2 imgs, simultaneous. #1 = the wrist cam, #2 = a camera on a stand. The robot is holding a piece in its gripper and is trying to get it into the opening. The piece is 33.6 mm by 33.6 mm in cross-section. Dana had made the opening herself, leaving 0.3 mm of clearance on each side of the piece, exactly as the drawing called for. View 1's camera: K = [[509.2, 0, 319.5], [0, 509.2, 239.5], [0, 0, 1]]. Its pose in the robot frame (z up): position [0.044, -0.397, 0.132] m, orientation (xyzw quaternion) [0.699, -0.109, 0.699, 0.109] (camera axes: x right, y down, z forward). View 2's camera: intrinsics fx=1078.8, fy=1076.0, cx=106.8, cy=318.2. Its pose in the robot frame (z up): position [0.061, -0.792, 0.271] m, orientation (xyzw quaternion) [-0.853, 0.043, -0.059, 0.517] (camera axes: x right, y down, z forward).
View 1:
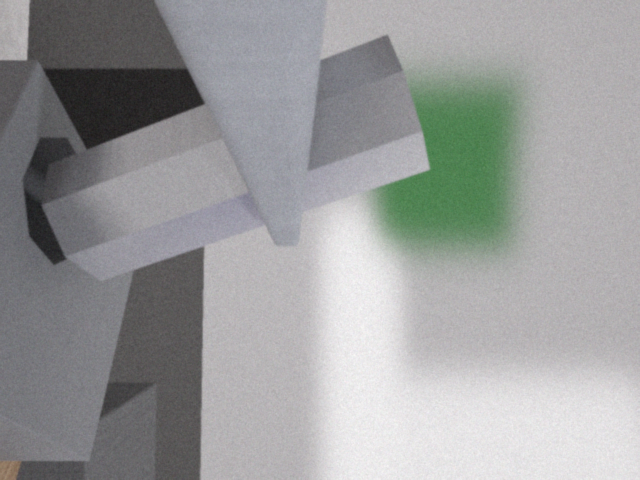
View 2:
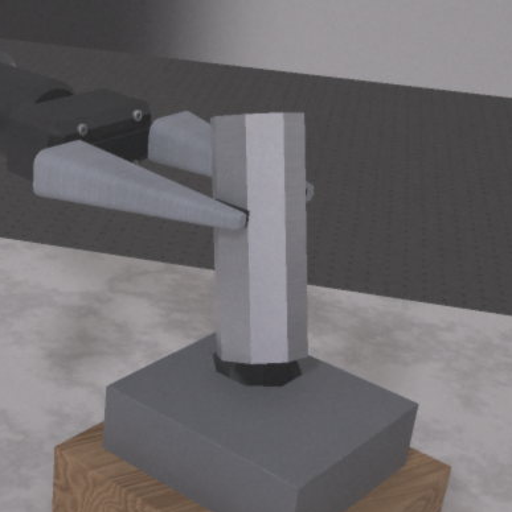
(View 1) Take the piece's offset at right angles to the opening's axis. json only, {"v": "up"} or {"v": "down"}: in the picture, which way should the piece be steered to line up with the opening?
{"v": "up"}
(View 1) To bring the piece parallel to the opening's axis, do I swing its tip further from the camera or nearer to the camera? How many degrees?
8° nearer
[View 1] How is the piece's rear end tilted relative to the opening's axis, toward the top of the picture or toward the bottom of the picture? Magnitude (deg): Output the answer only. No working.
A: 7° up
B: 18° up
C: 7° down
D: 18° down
B
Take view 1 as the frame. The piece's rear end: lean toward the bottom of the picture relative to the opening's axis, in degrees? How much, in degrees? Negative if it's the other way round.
-18
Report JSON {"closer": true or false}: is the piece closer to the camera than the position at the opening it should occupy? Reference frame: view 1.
{"closer": false}
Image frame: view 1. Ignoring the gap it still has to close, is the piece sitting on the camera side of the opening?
No
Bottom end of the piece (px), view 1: x=88, y=219
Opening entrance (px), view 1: x=60, y=199
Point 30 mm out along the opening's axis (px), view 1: x=167, y=199
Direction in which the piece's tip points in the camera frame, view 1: [-0.94, 0.31, 0.15]
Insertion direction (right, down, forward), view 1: [-1.00, 0.00, 0.00]
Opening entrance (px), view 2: x=256, y=364
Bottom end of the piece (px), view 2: x=261, y=355
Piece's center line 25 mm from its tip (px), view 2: x=260, y=292
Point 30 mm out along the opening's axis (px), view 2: x=265, y=297
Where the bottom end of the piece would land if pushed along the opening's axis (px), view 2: x=259, y=371
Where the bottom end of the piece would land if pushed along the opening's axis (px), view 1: x=63, y=219
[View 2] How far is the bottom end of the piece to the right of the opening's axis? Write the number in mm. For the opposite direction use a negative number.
+2
